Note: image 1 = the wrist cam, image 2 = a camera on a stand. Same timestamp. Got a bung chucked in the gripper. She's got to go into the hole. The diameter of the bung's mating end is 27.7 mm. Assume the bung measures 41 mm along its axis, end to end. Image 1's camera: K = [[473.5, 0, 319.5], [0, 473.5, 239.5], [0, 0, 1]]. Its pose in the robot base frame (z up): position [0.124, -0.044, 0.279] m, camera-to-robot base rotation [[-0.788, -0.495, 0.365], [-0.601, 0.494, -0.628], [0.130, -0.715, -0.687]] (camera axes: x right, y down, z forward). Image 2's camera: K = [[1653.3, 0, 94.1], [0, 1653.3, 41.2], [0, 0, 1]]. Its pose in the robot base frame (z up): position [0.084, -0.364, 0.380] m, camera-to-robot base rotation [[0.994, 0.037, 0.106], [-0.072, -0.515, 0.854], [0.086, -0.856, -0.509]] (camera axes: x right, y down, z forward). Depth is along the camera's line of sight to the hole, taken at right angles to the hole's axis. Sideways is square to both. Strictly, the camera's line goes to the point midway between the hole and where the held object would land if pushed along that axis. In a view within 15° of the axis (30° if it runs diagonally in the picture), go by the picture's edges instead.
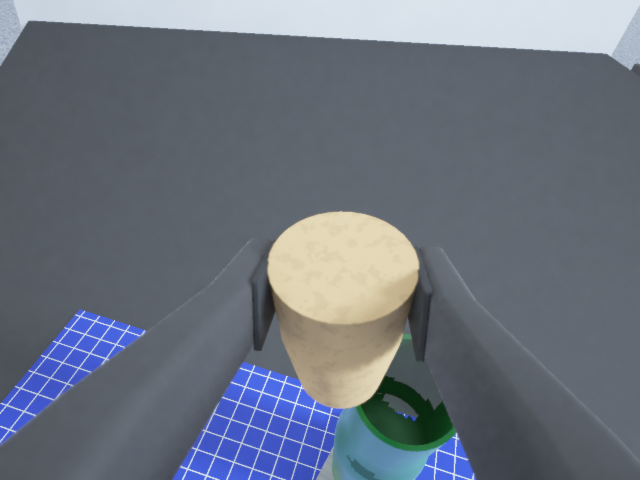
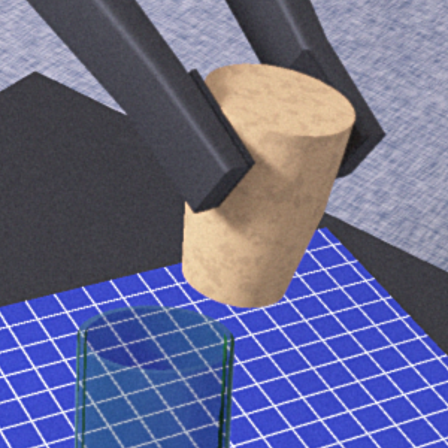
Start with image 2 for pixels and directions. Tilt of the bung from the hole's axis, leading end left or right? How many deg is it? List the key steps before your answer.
Leading end at (233, 277)
30 mm back along its center line: (267, 147)
If it were straight, that would be at (240, 135)
The difference has a component of 26.2 px right
At about 5.16 px/mm, that's 26.2 / 5.16 = 5.1 mm
Its rear end leans asin(5.1 / 30) = 10° that way, so its leading end points left
Answer: Left, 10 degrees
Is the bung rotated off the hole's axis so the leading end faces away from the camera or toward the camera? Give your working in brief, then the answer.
If it were straight, the bung would be seen about 67° from end-on
It's seen about 59° from end-on
Its rear end leans 67 - 59 = 8° toward the camera, so its leading end points away from the camera
Answer: Away
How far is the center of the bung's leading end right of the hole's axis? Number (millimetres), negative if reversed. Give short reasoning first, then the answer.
Leading end at (233, 277), hole at (155, 337)
Gap along the axis ≈ 8.5 mm
Pushed straight in, it lands at (231, 316)
Its miss has a component of 75.2 px right
Scale that way ≈ 5.04 px/mm
Offset = 75.2 / 5.04 = 14.9 mm
Answer: 14.9
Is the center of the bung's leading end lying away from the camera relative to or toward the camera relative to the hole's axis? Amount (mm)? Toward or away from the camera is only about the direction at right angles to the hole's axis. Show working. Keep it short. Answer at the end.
Image 2: leading end at (233, 277), hole at (155, 337)
Image 1: leading end at (339, 368), hole at (409, 389)
Let g be the gap along the axis, d the offset away from image 2's camera, and s the offset to the right in image 2
s ≈ 14.9 mm
In image 2 it looks 12.6 mm out along the axis: 0.91 g + 0.42 d - 0.01 s = 12.6
In image 1 it looks -5.3 mm out along the axis: 0.3 g - 0.93 d + 0.22 s = -5.3
Solving: g = 8.5 mm, d = 12.0 mm
Answer: Away, 12.0 mm
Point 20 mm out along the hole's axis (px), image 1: (423, 366)
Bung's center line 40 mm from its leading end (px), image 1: (342, 263)
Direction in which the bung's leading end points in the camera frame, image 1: [0.02, 0.71, 0.71]
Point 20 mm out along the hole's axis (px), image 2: (159, 242)
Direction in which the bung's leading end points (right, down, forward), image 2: [-0.18, 0.90, 0.40]
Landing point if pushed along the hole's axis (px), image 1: (339, 378)
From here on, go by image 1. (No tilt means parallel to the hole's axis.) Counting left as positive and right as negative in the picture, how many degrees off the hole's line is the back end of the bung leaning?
5°
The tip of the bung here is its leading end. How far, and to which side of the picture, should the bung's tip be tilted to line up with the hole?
5° to the left
